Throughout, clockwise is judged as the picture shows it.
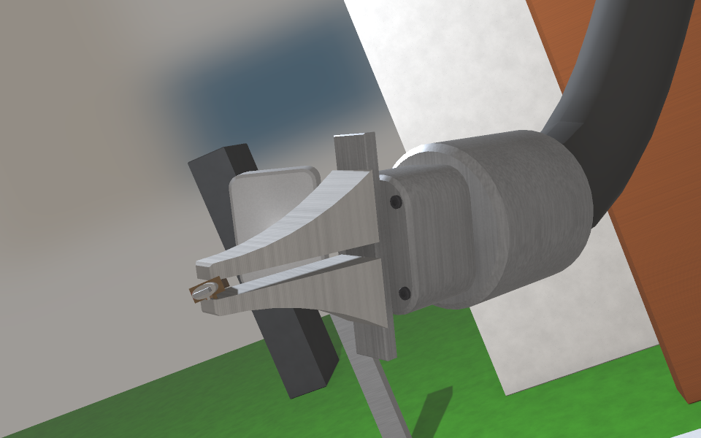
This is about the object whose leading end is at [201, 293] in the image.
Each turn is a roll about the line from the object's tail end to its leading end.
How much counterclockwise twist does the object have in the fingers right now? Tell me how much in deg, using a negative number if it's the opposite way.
+16
